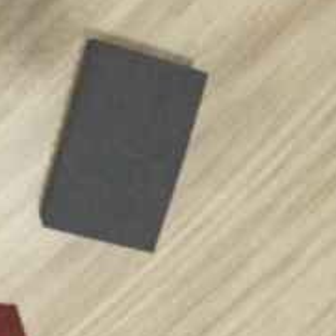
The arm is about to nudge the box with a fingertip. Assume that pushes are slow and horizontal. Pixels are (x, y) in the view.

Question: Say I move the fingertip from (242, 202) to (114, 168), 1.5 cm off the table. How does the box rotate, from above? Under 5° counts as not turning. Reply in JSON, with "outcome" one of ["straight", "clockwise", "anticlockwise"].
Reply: {"outcome": "clockwise"}
